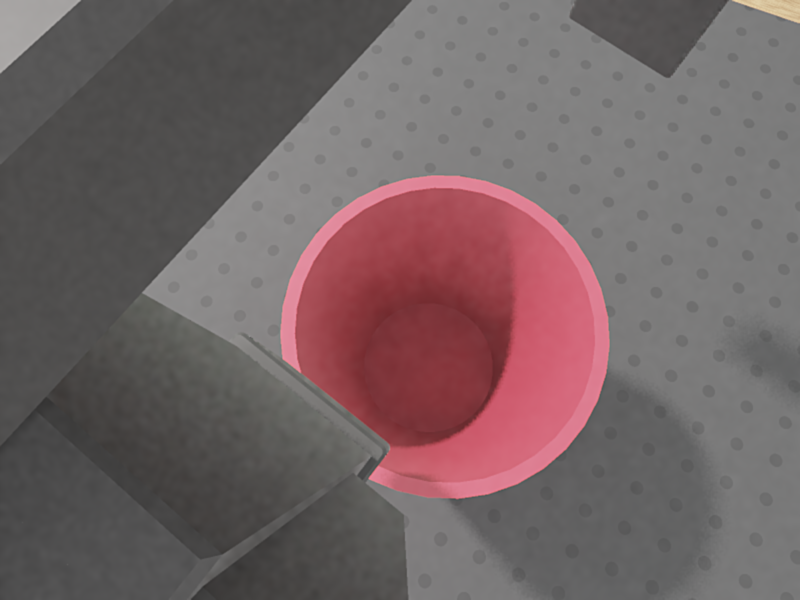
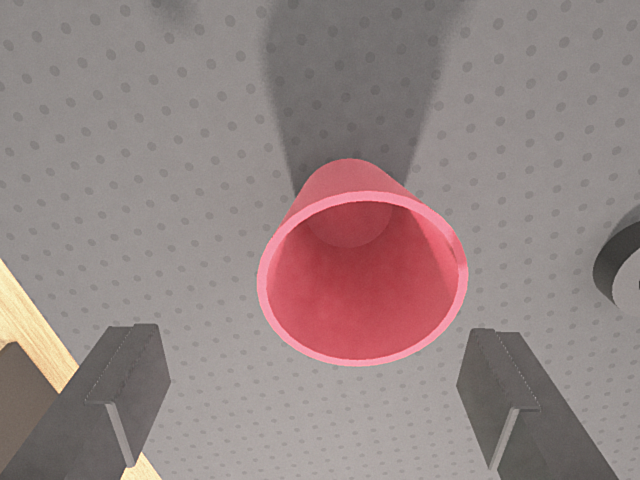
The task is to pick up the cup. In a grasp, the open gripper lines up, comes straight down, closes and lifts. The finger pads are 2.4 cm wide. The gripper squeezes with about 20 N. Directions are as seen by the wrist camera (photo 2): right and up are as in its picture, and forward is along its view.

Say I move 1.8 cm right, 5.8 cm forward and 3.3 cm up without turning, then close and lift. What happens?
It's held firmly, and lifts cleanly.

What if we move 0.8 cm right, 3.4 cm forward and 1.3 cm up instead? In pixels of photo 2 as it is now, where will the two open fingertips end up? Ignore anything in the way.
(216, 300) and (450, 303)

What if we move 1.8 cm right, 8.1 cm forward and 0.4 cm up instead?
(258, 302) and (439, 304)
